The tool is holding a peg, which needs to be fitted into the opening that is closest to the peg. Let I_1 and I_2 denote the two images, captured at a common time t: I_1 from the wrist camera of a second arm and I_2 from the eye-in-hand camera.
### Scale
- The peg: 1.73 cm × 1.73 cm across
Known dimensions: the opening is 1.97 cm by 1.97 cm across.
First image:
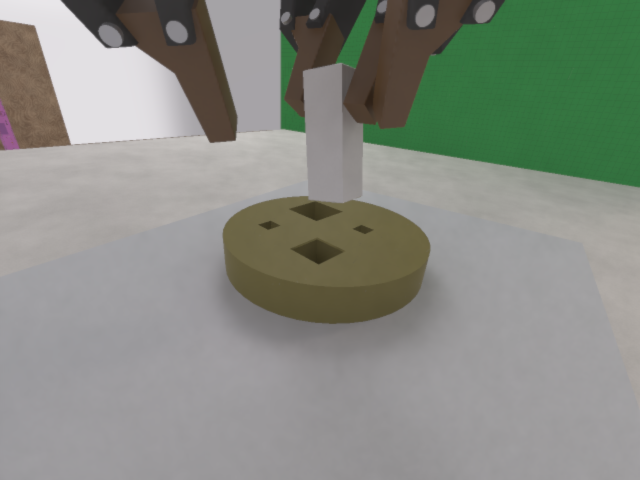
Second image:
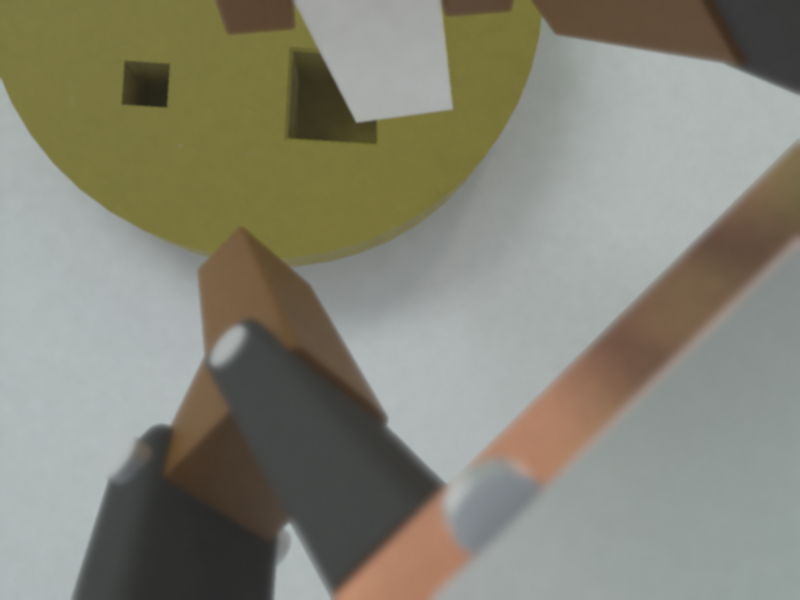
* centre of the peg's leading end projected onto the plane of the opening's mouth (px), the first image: [329, 262]
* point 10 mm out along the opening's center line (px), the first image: [319, 232]
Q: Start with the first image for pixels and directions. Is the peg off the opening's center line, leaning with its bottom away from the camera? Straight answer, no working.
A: no
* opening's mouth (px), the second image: [334, 96]
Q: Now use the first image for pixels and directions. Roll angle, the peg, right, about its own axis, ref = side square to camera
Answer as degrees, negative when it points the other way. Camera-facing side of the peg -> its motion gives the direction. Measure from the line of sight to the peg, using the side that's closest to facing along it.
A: -32
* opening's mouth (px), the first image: [317, 249]
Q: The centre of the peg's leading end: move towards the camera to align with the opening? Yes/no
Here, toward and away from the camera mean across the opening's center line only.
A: no
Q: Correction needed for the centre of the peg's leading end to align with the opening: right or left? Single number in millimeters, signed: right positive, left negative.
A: -6.7
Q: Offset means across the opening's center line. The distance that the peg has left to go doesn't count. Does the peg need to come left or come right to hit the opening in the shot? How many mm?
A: Left, 6.7 mm
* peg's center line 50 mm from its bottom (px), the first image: [333, 71]
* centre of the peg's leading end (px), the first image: [335, 198]
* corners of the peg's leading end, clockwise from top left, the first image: [310, 200], [330, 194], [360, 196], [342, 203]
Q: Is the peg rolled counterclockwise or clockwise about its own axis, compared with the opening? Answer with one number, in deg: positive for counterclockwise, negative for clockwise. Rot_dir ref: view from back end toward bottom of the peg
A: 9
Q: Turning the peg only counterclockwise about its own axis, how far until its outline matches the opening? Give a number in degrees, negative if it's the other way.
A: -9
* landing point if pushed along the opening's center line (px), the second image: [391, 121]
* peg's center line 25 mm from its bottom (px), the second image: [380, 3]
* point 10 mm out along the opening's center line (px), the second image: [333, 81]
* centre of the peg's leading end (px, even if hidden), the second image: [399, 70]
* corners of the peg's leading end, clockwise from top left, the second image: [350, 33], [440, 20], [449, 108], [359, 120]
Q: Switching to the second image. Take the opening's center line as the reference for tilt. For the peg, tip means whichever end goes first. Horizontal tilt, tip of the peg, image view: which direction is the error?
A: Right
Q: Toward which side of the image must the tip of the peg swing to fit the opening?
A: Left
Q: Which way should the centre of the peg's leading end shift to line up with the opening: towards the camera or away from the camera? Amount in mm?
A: away, 5.0 mm
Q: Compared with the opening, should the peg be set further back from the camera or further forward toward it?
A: Further back
